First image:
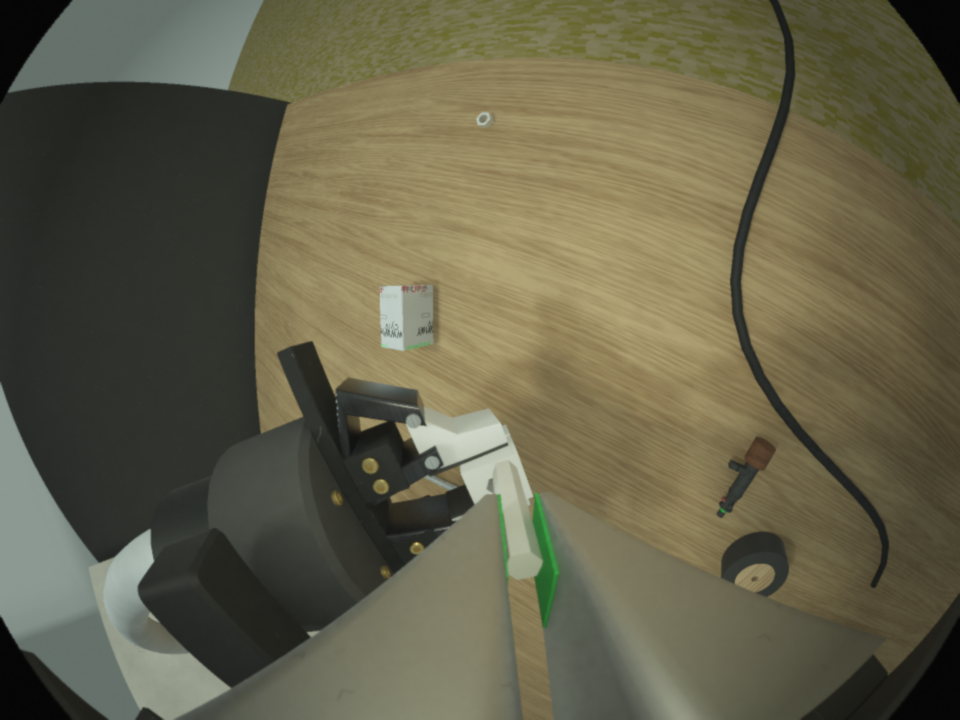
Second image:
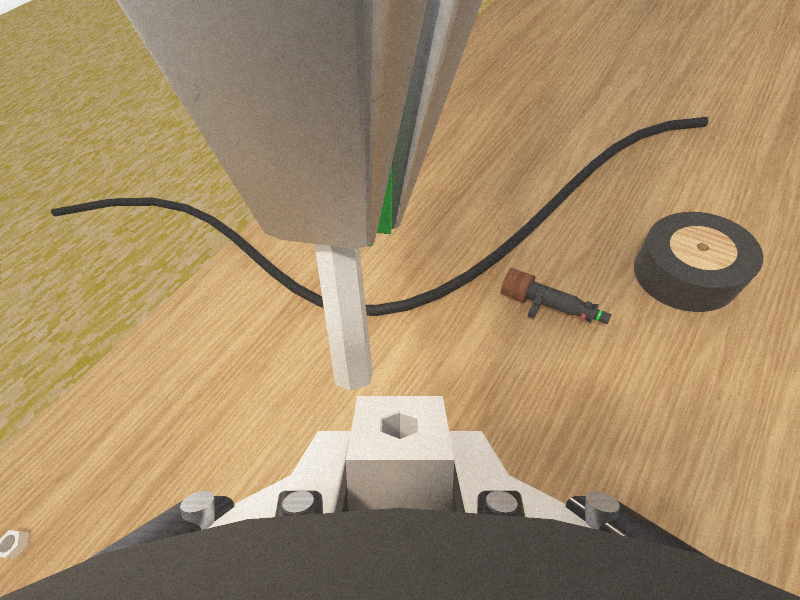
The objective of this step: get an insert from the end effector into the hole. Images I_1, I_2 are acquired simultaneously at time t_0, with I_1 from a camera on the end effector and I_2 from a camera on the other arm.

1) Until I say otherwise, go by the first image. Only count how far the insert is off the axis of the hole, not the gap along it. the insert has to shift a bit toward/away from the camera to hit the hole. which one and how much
away, 9.1 mm
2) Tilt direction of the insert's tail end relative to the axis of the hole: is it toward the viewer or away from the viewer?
Toward
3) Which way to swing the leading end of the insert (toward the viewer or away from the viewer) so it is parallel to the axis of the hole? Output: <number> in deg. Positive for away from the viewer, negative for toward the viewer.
-3.6
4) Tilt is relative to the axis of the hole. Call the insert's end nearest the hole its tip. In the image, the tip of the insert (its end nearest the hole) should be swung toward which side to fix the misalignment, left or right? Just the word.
left
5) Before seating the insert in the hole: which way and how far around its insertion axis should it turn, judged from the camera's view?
counterclockwise 5.8°
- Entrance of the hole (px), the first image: (498, 485)
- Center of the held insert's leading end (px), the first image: (504, 470)
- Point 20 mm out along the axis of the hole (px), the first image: (506, 522)
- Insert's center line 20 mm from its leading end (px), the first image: (511, 505)
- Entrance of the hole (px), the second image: (400, 424)
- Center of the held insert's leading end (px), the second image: (354, 379)
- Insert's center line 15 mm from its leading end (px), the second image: (345, 306)
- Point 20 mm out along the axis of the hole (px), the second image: (400, 325)
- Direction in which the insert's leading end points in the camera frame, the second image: [0.07, 0.93, 0.36]
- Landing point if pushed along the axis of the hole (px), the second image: (355, 411)
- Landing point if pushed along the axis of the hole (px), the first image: (501, 460)
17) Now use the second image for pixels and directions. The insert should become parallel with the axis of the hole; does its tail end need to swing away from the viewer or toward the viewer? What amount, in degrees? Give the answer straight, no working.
1.7° away
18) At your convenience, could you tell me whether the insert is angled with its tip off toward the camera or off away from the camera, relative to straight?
Away
